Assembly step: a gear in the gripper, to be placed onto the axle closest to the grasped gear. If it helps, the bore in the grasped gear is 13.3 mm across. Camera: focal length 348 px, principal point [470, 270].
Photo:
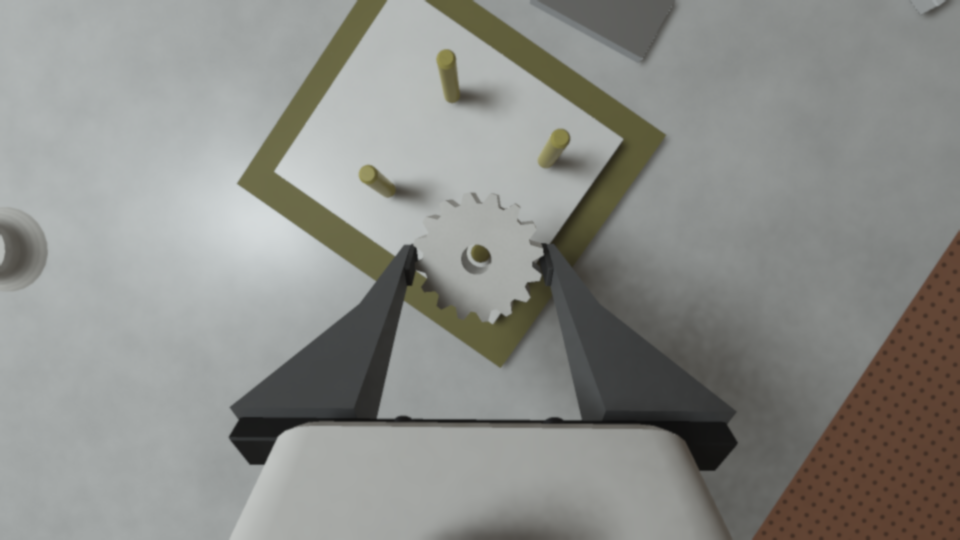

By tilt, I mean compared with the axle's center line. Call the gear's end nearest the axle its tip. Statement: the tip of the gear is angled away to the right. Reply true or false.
true
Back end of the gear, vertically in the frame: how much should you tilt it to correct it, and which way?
10.9°, up
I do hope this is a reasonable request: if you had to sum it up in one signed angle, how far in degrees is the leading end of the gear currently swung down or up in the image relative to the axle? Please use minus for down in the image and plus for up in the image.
+10.9°
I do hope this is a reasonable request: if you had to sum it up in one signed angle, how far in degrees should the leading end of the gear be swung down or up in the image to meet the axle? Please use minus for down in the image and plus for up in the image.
-10.9°
